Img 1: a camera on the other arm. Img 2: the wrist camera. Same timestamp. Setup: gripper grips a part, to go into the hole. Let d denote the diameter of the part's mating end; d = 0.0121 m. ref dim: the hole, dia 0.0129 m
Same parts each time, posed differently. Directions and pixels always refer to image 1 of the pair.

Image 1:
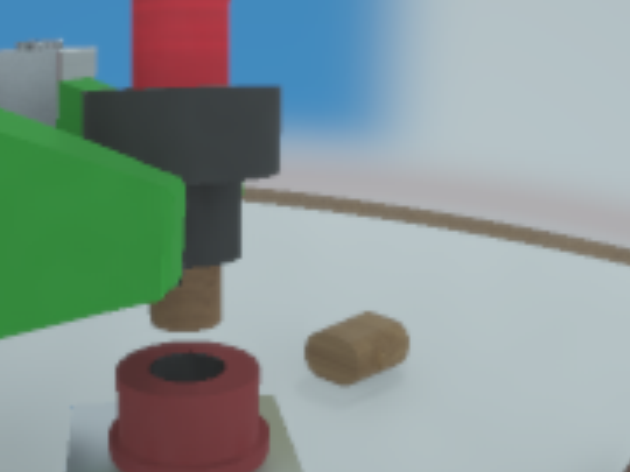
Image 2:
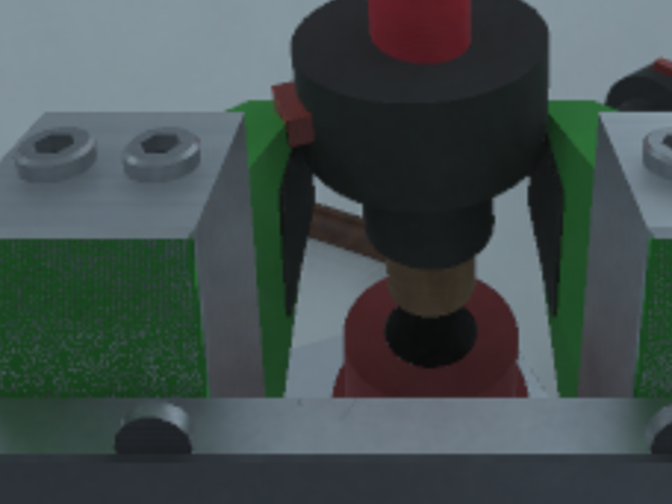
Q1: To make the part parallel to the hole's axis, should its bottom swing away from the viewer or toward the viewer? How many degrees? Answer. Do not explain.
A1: away, 3°
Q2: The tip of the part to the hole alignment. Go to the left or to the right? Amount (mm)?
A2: 0 mm
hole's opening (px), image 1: (187, 366)

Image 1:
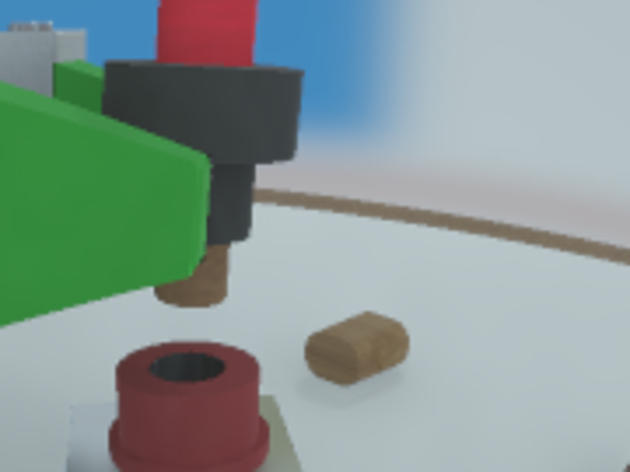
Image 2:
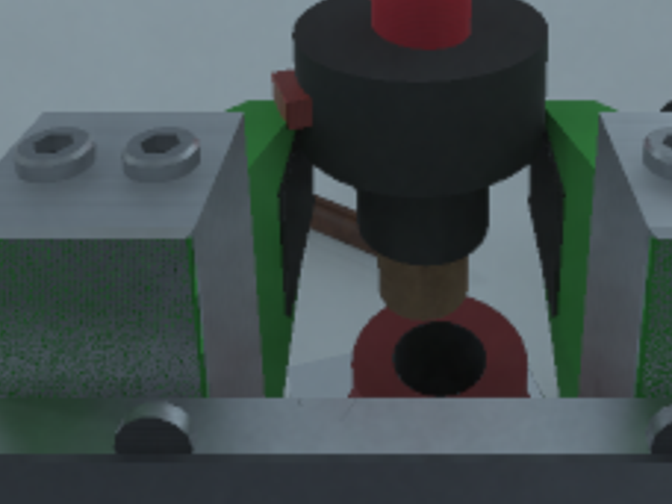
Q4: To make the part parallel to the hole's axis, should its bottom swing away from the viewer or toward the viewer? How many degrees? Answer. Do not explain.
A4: 0°
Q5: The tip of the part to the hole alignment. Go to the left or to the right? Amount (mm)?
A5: left, 1 mm
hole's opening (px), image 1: (187, 366)

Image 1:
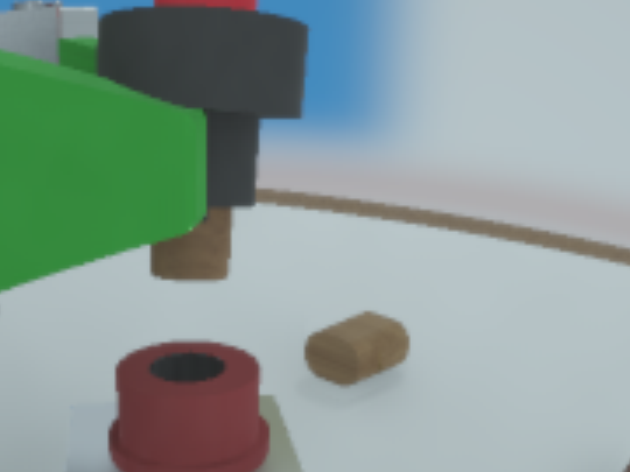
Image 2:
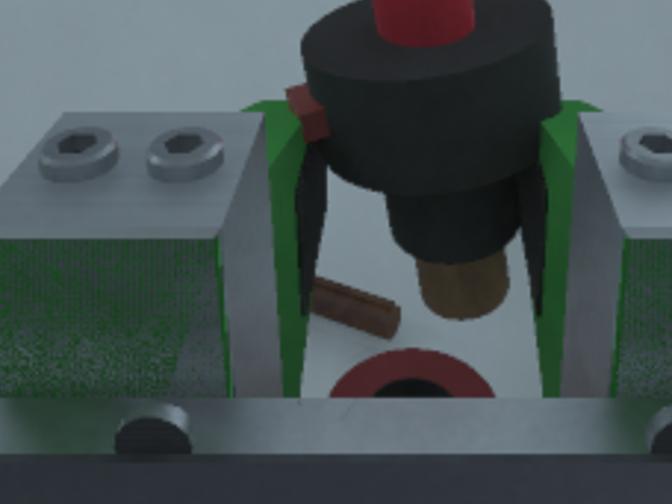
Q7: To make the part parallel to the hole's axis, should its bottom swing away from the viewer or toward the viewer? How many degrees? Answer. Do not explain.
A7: away, 8°
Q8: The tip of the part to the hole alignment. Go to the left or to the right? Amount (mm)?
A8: 0 mm
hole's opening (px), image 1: (187, 366)

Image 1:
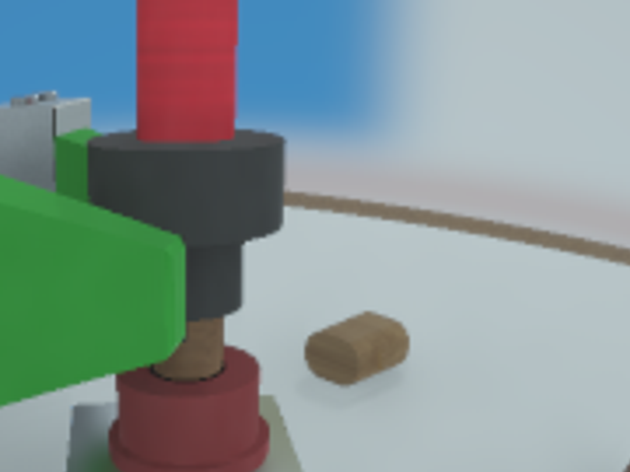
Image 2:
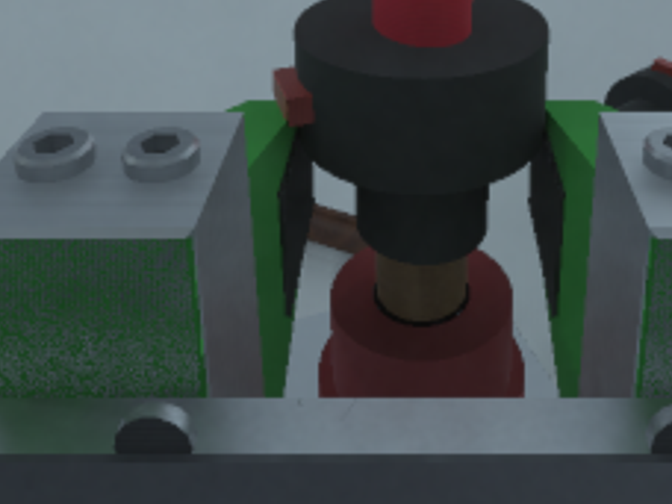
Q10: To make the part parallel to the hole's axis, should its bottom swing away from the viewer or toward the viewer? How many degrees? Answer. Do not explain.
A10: 0°
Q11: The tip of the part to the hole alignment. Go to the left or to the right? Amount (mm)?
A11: 0 mm
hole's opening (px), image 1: (187, 366)

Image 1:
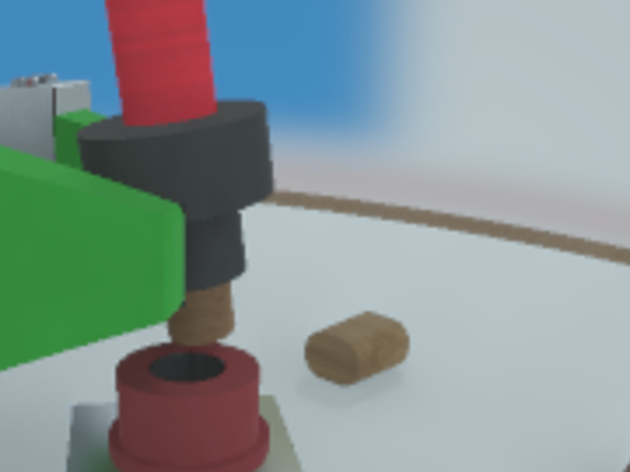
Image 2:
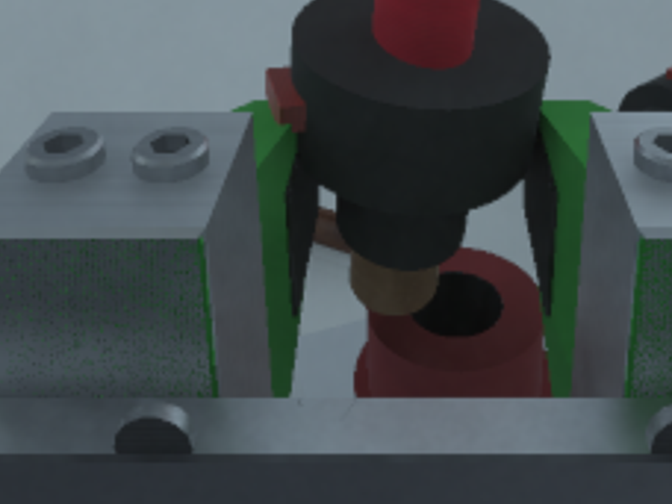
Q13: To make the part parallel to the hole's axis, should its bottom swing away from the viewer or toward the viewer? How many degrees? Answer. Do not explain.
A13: toward, 4°
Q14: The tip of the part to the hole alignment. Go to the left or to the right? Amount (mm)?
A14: left, 3 mm
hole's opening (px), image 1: (187, 366)

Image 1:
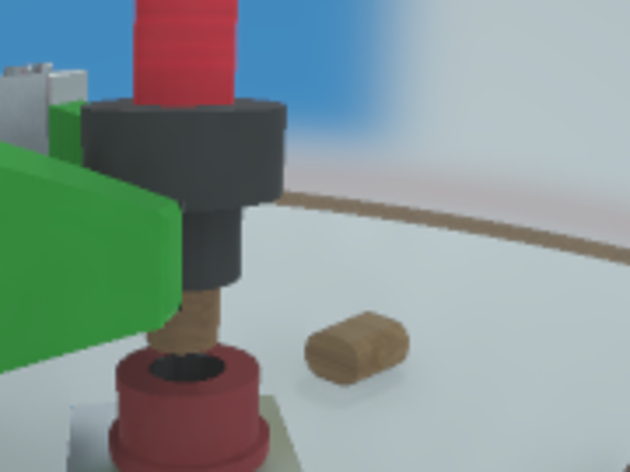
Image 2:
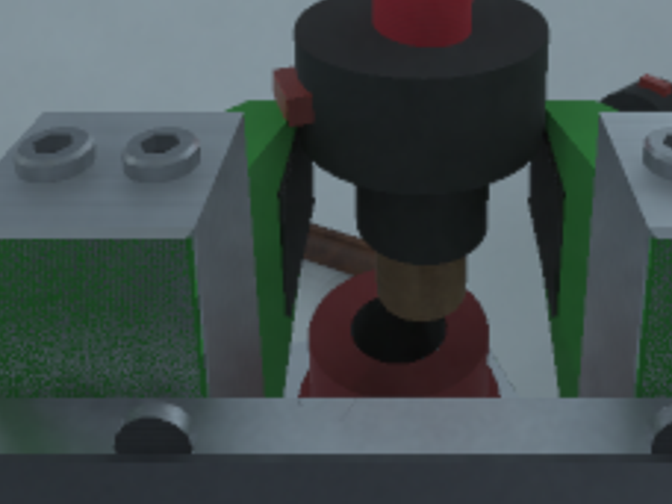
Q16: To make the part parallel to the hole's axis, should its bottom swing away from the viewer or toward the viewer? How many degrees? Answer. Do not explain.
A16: 0°
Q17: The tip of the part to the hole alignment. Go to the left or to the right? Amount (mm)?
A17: right, 1 mm
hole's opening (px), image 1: (187, 366)
